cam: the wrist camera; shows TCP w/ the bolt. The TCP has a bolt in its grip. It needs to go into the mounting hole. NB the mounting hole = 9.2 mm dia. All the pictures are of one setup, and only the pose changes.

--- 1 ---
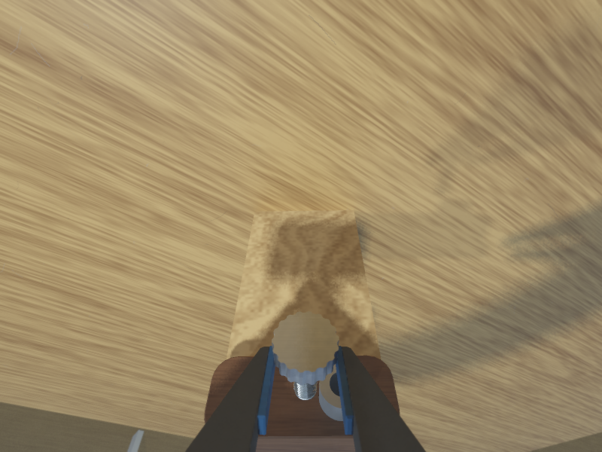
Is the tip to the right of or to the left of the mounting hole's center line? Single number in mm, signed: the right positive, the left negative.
-12.8
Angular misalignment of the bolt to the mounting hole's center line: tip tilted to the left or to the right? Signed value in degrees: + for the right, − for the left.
-1
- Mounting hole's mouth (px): (342, 383)
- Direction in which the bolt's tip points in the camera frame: [0.00, 0.77, 0.64]

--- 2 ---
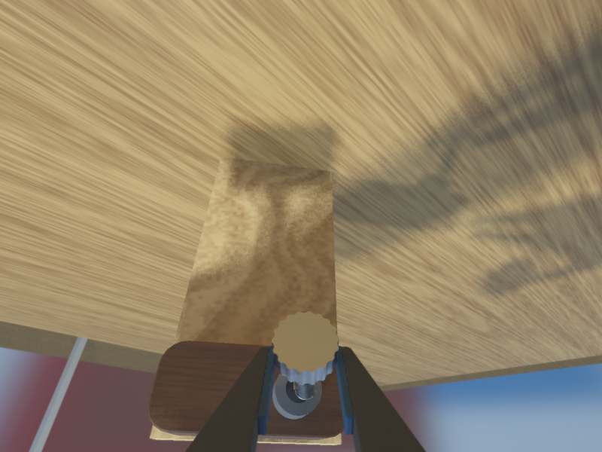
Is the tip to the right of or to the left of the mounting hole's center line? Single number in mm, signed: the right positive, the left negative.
+2.1
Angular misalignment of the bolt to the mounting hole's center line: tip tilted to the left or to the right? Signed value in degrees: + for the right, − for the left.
+9
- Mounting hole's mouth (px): (298, 388)
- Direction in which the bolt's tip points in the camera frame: [0.00, 0.77, 0.64]

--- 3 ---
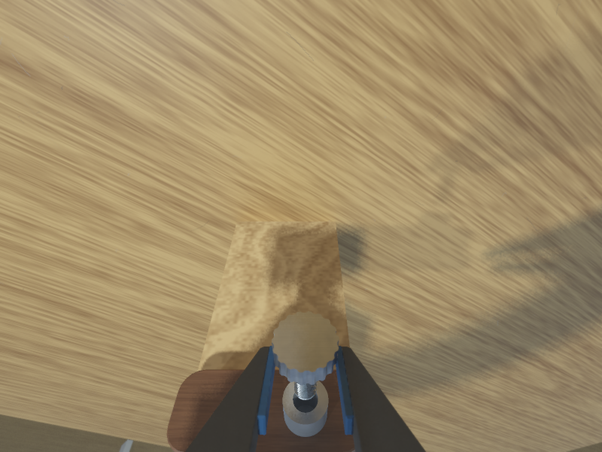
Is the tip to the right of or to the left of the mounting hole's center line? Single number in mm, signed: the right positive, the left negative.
0.0
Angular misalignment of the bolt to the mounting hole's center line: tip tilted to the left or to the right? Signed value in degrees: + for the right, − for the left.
0
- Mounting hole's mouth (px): (305, 399)
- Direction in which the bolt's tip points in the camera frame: [0.00, 0.77, 0.64]

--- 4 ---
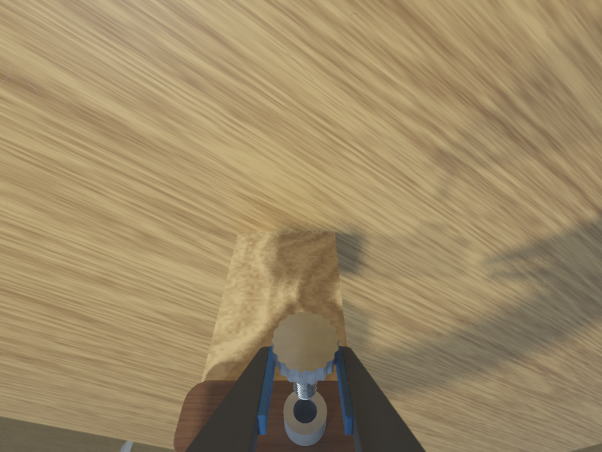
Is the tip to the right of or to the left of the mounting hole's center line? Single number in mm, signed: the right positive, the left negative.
+0.1
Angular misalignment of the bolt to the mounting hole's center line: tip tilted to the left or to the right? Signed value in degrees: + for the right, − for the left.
0
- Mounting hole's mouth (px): (305, 410)
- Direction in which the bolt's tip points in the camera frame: [0.00, 0.77, 0.64]

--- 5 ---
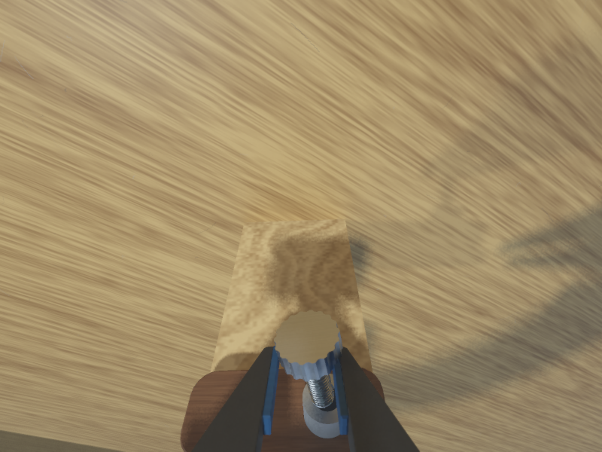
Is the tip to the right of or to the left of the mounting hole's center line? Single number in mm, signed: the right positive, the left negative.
-1.3
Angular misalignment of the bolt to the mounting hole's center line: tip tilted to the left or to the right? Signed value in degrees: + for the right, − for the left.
+9
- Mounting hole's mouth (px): (326, 397)
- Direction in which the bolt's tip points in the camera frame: [0.18, 0.84, 0.51]

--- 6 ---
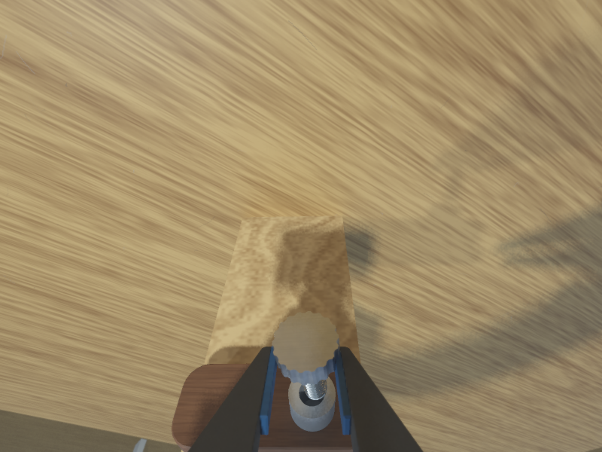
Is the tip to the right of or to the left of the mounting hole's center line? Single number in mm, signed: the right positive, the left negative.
+1.5
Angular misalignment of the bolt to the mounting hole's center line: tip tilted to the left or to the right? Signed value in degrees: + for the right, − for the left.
+5
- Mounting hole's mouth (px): (311, 392)
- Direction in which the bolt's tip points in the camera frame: [0.12, 0.76, 0.63]

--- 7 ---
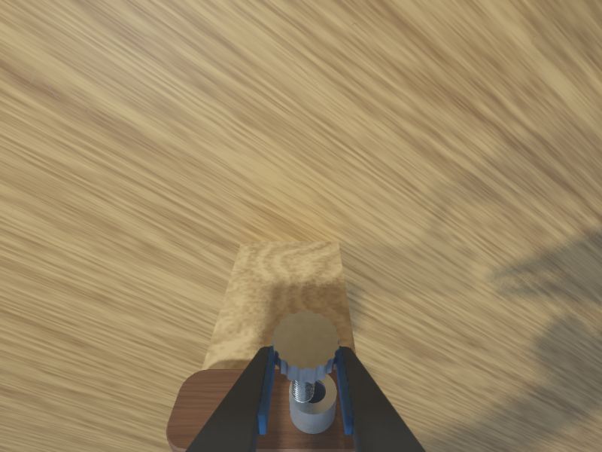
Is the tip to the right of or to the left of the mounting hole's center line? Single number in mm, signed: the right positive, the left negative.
-3.5
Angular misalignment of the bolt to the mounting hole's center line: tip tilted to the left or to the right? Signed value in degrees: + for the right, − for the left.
-2
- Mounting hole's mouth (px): (312, 390)
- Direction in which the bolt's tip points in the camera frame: [-0.04, 0.80, 0.60]

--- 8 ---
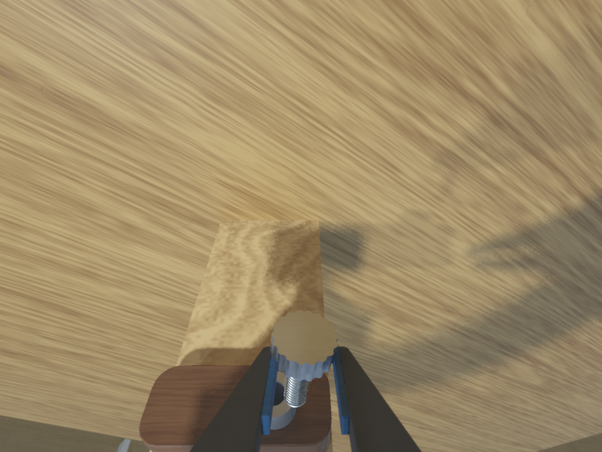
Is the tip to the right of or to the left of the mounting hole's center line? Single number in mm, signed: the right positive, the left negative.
+7.4
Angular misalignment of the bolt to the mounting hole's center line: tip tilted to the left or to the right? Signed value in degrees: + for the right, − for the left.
-7
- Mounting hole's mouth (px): (273, 393)
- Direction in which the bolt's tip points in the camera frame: [-0.11, 0.84, 0.53]
